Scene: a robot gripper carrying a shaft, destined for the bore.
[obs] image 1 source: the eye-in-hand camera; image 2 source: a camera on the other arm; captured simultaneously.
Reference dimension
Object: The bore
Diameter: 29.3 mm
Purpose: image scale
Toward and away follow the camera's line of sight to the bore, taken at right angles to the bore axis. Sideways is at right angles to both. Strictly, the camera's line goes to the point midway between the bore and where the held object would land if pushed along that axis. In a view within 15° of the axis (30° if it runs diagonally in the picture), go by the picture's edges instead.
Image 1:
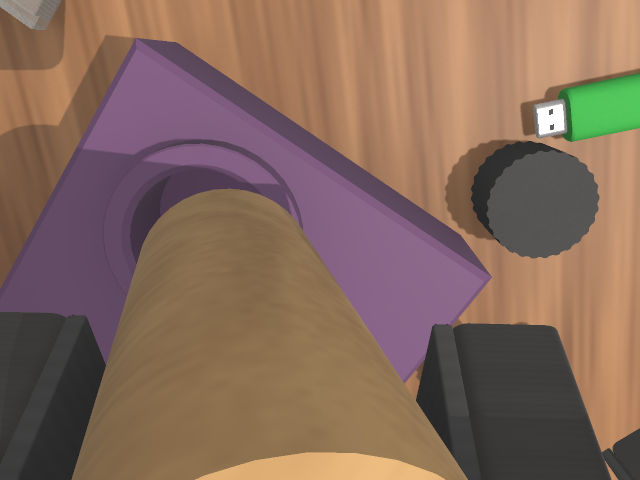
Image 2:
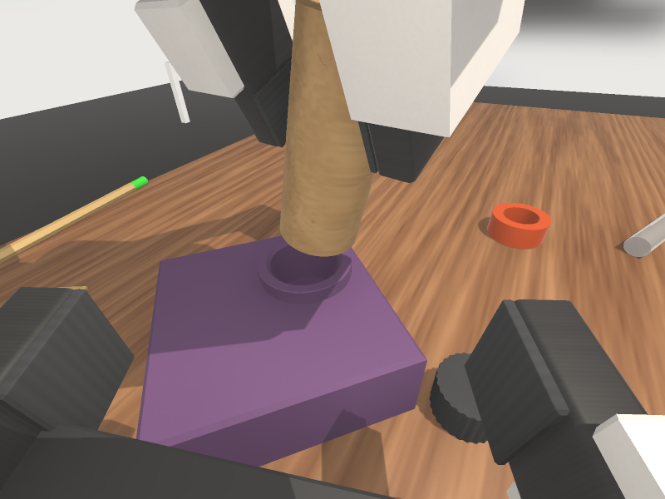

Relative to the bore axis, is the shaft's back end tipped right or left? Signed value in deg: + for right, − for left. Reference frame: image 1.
10
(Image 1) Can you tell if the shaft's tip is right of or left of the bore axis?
Right
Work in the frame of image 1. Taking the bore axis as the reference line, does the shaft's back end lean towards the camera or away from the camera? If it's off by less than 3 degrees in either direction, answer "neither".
Towards
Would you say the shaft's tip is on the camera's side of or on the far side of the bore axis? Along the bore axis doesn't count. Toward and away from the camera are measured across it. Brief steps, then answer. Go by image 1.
Image 1: tip at (227, 273), bore at (201, 244)
Image 2: tip at (318, 229), bore at (304, 259)
Let g be the gap along the axis, d the offset away from image 1's camera, and s the offset to the right in image 1
s ≈ 6.7 mm
In image 1 it looks 1.7 mm out along the axis: 0.37 g + 0.93 d - 0.07 s = 1.7
In image 2 it looks 10.8 mm out along the axis: 0.79 g - 0.16 d - 0.6 s = 10.8
Solving: g = 17.8 mm, d = -4.7 mm
Final answer: Camera's side
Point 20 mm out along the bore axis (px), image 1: (176, 281)
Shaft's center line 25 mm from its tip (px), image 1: (238, 339)
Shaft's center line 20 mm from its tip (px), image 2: (326, 183)
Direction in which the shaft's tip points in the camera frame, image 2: [-0.15, 0.71, 0.68]
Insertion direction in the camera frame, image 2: [0.03, 0.80, 0.60]
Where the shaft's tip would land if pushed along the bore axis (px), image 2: (320, 265)
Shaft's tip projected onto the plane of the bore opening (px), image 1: (243, 241)
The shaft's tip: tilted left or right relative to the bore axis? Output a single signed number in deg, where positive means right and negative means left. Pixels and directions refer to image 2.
-10
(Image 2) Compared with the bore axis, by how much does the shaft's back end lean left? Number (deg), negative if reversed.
-10
